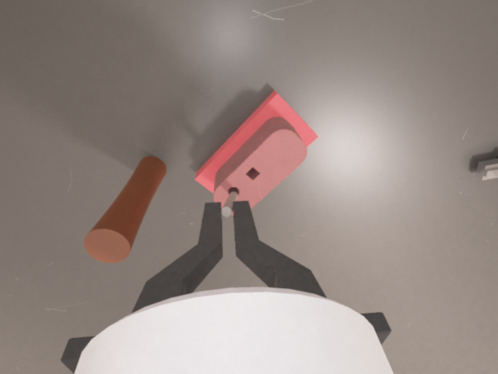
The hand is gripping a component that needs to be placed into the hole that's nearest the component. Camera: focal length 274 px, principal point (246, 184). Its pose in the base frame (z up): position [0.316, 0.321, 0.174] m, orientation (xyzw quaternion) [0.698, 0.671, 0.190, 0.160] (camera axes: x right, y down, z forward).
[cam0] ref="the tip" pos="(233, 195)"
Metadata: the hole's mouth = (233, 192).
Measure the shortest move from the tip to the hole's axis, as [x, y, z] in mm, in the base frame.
[0.0, 0.0, 0.0]
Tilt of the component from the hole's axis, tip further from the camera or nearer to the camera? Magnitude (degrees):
20.6° further
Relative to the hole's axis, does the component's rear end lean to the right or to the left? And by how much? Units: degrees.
4.7° left
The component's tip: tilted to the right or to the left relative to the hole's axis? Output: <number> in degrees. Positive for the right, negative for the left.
4.7
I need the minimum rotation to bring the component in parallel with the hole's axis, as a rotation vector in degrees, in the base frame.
[-4, 21, 0]
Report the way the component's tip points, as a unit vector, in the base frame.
[0.35, 0.07, -0.93]
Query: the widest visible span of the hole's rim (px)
11
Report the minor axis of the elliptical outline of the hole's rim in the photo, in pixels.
10
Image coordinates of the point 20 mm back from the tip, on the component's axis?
(230, 202)
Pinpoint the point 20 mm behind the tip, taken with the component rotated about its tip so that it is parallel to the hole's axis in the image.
(233, 216)
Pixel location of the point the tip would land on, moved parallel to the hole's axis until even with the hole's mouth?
(233, 192)
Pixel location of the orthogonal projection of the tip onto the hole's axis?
(233, 195)
